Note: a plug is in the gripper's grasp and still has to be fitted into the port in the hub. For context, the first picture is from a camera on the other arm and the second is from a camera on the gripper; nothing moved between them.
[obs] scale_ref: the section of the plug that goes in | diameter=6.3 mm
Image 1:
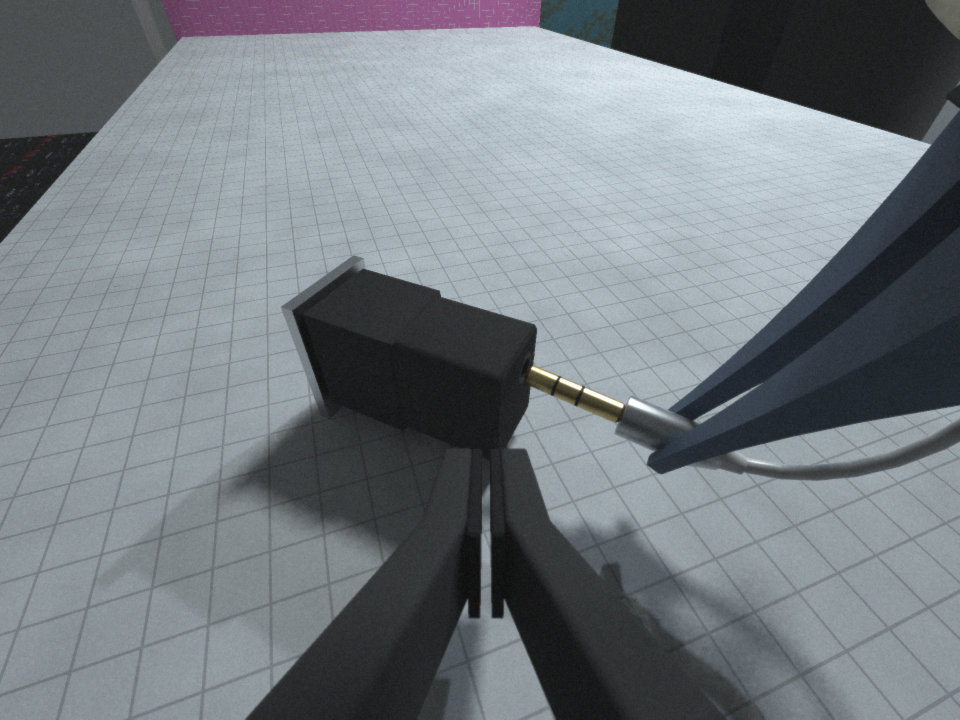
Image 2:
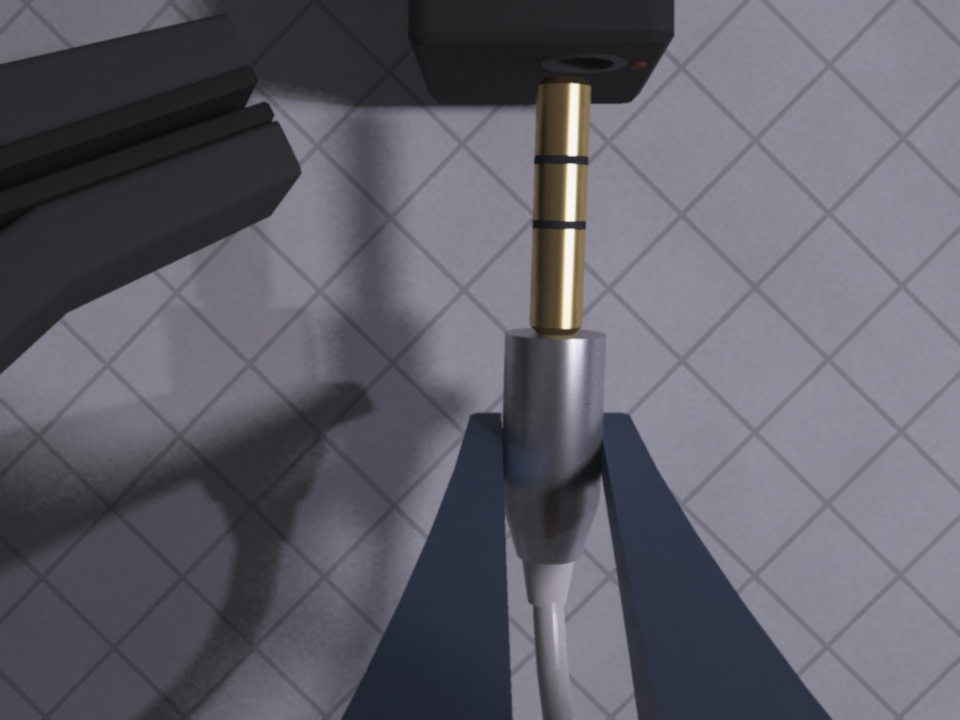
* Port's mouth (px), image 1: (525, 368)
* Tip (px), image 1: (527, 373)
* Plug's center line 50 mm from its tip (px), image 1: (692, 444)
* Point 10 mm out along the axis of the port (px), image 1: (555, 378)
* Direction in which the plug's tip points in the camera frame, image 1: [-0.89, -0.39, 0.26]
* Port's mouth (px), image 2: (584, 64)
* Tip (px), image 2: (564, 78)
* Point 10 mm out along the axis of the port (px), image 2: (583, 150)
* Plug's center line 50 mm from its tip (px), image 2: (550, 495)
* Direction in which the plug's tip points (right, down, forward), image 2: [0.02, -0.99, -0.14]
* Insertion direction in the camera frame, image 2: [0.00, -1.00, -0.04]
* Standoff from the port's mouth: 1.7 mm
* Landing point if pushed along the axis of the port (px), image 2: (564, 63)
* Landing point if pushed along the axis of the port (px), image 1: (522, 372)
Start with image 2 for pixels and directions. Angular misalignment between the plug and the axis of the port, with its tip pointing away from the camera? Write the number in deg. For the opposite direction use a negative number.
-5
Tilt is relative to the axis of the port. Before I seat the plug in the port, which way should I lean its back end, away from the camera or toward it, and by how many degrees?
Toward the camera, by 5 degrees.
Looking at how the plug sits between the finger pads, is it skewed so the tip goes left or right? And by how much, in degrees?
Right, 1°
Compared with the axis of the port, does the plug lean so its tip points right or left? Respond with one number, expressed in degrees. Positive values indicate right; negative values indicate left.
2
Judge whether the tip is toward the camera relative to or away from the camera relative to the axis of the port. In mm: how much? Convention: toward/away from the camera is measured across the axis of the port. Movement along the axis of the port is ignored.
Toward, 0.5 mm
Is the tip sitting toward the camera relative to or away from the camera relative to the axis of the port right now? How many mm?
Toward, 0.5 mm
